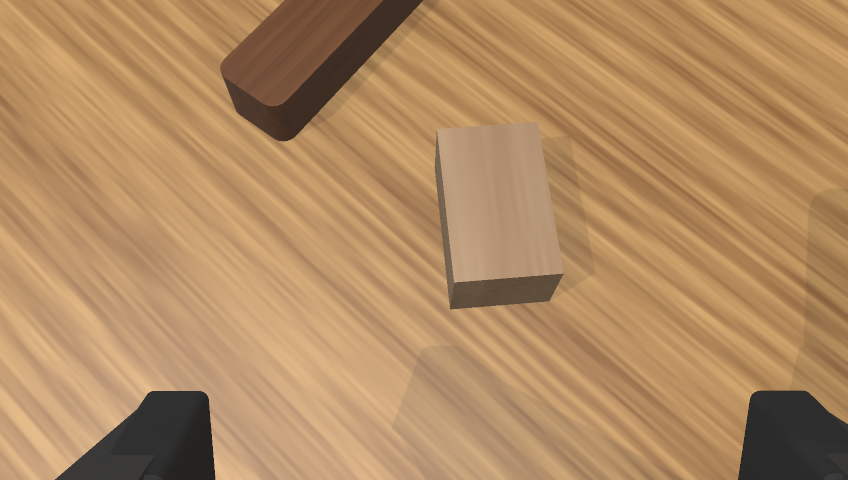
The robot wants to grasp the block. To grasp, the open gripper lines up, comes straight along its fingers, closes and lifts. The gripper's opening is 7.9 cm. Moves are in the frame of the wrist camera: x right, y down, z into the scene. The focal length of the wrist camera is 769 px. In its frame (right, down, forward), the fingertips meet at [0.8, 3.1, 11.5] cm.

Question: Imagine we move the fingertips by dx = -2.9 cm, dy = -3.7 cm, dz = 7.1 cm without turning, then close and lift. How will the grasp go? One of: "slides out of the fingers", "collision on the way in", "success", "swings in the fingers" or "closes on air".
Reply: collision on the way in

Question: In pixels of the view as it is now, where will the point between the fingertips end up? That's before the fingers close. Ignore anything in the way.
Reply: [336, 215]

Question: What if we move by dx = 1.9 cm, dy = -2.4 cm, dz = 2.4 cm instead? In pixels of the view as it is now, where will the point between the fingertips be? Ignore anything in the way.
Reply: [572, 280]

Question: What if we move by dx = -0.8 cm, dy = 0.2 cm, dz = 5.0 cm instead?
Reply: [425, 393]
